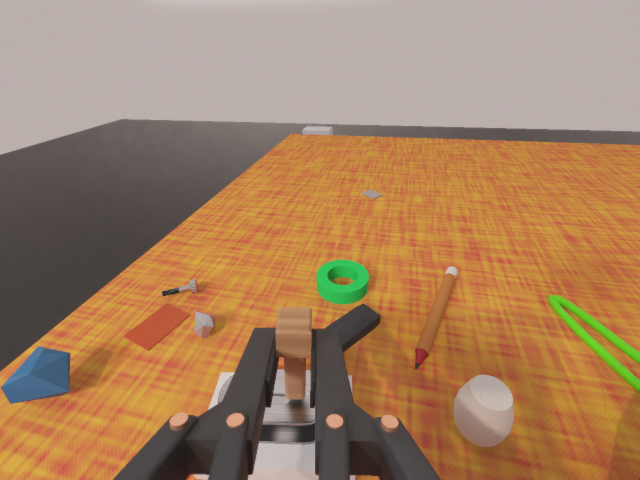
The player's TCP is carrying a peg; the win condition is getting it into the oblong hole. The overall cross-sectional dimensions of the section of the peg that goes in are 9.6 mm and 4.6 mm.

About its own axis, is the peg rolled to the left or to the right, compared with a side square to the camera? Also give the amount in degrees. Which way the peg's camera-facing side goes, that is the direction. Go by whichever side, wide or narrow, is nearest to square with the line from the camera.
4° left

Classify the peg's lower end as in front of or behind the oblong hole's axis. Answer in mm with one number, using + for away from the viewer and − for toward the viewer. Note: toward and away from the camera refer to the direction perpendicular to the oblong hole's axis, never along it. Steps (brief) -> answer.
Bottom at (295, 394), oblong hole at (278, 398)
Gap along the axis ≈ 3.9 mm
Pushed straight in, it lands at (296, 399)
Its miss has a component of 4.2 px toward the viewer
Scale that way ≈ 1.95 px/mm
Offset = 4.2 / 1.95 = 2.2 mm
Answer: -2.2

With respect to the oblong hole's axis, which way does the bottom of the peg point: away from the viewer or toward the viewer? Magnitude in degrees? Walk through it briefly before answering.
Bottom at (295, 394)
50 mm back along its center line: (294, 320)
If it were straight, that would be at (286, 319)
The difference has a component of 1.8 px toward the viewer
At about 1.89 px/mm, that's 1.8 / 1.89 = 1.0 mm
Its upper end leans asin(1.0 / 50) = 1° that way, so its bottom points away from the viewer
Answer: 1° away

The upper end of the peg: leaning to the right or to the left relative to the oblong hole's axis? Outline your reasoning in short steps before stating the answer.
Bottom at (295, 394)
50 mm back along its center line: (294, 320)
If it were straight, that would be at (286, 319)
The difference has a component of 8.2 px to the right
At about 2.59 px/mm, that's 8.2 / 2.59 = 3.2 mm
Its upper end leans asin(3.2 / 50) = 4° that way, so its bottom points to the left
Answer: right
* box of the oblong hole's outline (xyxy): [268, 393, 289, 404]
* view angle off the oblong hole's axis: 32°
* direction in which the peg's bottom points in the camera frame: [-0.03, 0.84, 0.54]
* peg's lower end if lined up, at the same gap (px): (278, 394)
